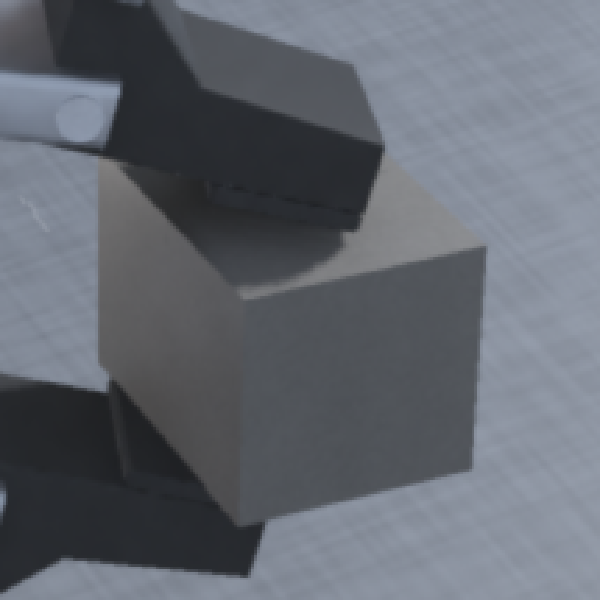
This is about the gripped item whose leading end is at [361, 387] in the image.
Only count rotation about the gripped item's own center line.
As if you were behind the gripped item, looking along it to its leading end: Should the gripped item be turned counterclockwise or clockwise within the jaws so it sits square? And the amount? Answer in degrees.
Counterclockwise, 16°
